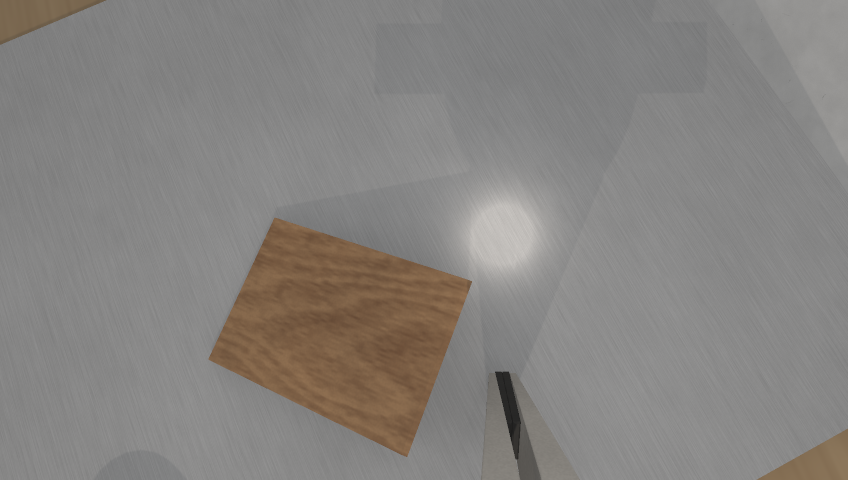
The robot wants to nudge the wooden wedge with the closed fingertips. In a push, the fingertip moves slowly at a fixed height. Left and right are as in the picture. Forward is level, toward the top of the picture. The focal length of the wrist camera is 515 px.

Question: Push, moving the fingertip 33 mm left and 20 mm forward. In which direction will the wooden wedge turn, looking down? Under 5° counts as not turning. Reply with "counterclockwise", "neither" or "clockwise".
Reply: counterclockwise
